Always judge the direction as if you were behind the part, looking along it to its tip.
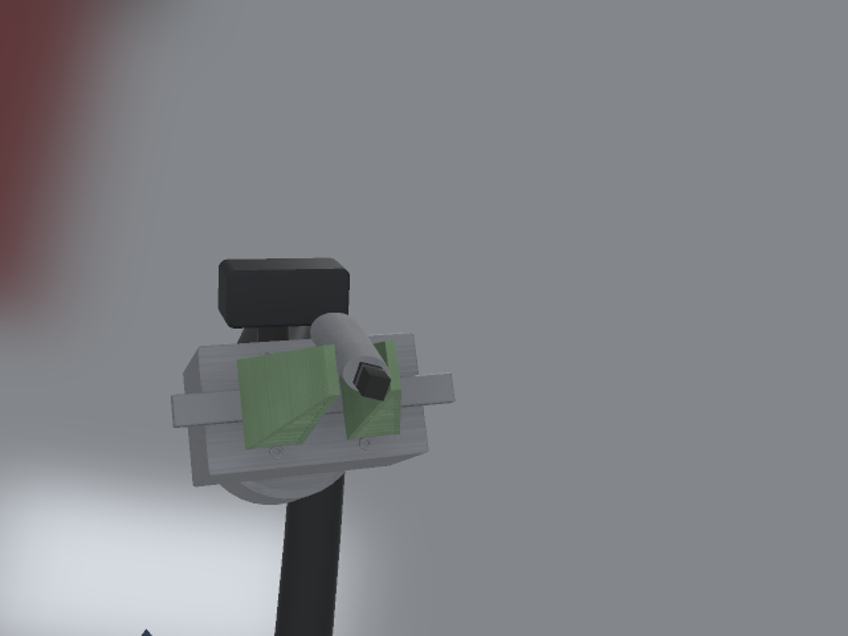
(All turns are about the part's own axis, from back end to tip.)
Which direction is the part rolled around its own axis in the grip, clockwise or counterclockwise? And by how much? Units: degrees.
counterclockwise, 17 degrees

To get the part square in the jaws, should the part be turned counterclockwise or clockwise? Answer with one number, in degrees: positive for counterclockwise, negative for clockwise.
-17
